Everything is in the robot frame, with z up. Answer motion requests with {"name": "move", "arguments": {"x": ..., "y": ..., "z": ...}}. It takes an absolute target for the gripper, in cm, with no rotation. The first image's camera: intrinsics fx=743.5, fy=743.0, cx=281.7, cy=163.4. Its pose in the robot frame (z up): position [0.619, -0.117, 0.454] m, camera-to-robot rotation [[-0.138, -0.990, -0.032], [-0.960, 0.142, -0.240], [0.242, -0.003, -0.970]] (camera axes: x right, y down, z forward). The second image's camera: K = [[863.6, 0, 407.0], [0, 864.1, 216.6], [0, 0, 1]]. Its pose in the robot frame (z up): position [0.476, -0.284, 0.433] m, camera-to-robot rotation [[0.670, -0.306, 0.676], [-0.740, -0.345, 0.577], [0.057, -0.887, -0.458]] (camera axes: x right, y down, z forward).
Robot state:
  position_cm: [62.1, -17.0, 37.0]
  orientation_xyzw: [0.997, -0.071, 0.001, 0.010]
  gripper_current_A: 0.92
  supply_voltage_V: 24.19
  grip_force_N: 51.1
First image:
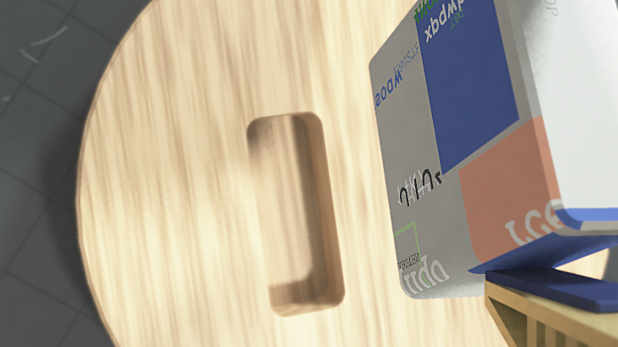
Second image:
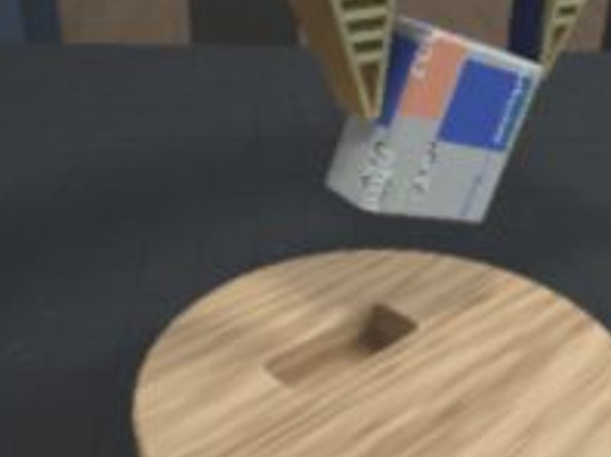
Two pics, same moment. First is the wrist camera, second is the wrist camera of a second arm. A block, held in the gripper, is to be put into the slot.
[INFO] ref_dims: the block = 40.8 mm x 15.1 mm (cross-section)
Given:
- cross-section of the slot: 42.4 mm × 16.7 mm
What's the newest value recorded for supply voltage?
24.19 V

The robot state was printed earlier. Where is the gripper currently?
[62.1, -17.0, 37.0]

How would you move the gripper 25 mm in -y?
{"name": "move", "arguments": {"x": 62.1, "y": -19.5, "z": 37.0}}
